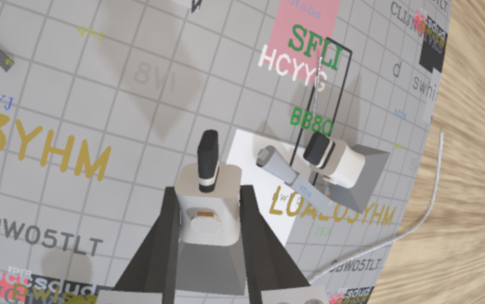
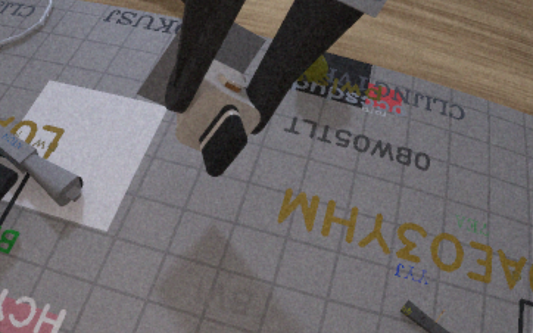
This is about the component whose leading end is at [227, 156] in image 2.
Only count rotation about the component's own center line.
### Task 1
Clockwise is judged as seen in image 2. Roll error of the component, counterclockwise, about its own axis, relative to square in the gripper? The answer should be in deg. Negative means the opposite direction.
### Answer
-9.2
